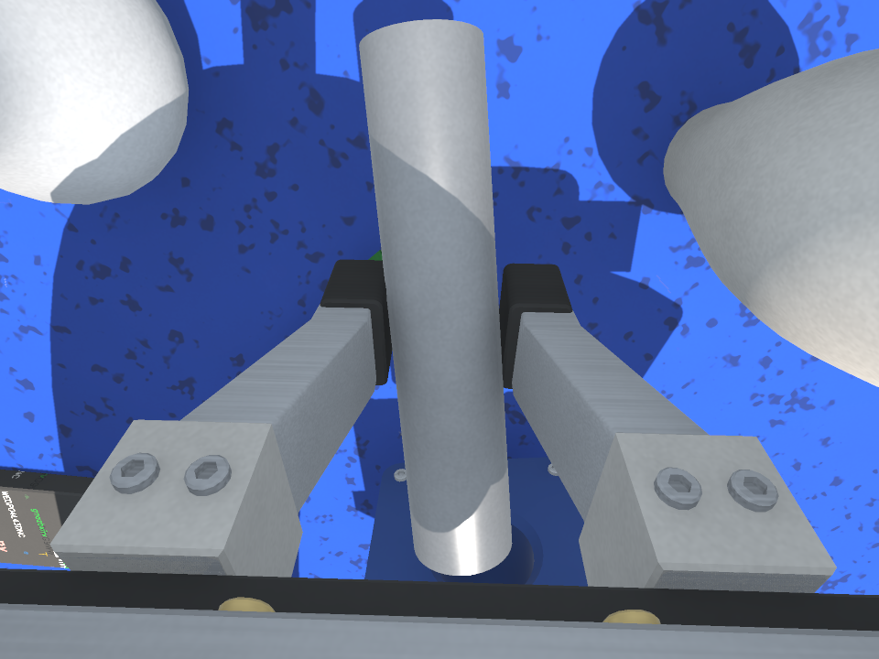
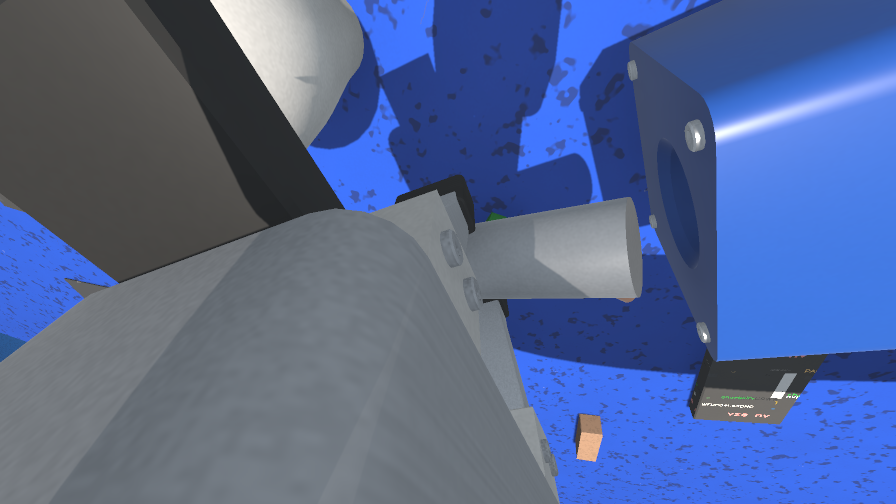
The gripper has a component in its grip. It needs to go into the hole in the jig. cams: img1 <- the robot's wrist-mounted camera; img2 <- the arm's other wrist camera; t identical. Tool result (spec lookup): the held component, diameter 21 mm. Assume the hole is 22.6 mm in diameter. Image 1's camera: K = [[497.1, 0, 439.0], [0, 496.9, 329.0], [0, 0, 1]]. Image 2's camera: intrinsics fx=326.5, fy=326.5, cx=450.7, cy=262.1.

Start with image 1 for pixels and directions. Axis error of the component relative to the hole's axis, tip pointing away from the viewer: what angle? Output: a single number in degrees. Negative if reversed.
-13
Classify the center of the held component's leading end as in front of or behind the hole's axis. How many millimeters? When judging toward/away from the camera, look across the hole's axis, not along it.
In front, 4.8 mm
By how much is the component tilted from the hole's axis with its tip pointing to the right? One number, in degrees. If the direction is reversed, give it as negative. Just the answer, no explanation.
1
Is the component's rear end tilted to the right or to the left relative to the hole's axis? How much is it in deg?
Left, 1 deg
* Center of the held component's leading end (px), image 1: (462, 540)
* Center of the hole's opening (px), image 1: (484, 549)
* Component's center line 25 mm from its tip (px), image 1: (453, 433)
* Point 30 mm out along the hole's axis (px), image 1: (480, 447)
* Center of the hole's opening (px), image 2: (675, 204)
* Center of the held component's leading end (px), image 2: (635, 247)
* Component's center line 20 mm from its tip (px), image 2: (542, 255)
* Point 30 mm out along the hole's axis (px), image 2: (529, 240)
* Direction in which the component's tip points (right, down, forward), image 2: [0.80, -0.07, -0.60]
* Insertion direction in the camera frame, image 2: [0.88, -0.21, -0.43]
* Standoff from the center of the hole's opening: 8.8 mm
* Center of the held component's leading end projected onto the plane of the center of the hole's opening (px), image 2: (684, 236)
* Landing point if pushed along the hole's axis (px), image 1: (464, 568)
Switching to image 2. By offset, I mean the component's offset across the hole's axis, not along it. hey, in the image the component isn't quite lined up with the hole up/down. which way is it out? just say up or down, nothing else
down
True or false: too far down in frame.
True
